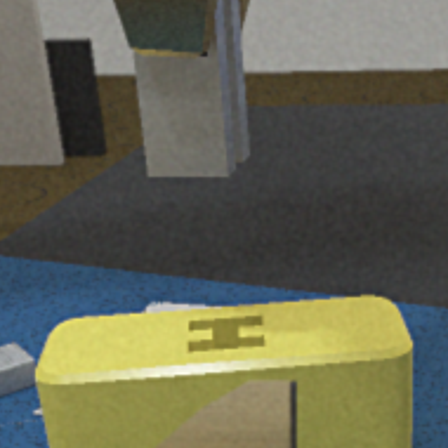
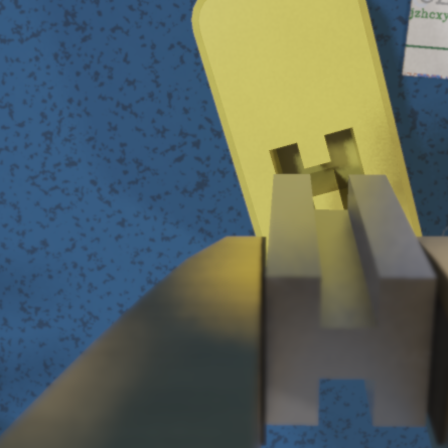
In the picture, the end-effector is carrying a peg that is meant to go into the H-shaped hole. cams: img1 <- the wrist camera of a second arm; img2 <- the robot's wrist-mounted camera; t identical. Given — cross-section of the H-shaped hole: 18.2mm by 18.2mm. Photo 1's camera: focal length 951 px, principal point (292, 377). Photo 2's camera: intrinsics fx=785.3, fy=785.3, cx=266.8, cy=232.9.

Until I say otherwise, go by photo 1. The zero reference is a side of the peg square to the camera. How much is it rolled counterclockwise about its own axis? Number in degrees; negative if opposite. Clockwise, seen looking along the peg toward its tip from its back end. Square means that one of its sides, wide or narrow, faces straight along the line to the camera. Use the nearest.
-19
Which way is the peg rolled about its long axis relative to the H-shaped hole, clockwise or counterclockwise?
Clockwise
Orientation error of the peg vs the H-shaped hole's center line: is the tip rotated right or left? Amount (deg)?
0°
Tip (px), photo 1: (200, 165)
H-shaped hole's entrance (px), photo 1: (225, 333)
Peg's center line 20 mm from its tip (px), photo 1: (191, 71)
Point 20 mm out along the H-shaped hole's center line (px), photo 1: (218, 254)
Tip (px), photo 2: (328, 227)
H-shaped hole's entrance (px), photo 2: (321, 179)
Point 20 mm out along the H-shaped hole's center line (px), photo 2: (325, 204)
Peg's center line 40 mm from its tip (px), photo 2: (344, 333)
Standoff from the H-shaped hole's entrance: 40.8 mm
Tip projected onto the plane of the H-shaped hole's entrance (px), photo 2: (318, 170)
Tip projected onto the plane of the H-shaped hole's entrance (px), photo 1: (217, 333)
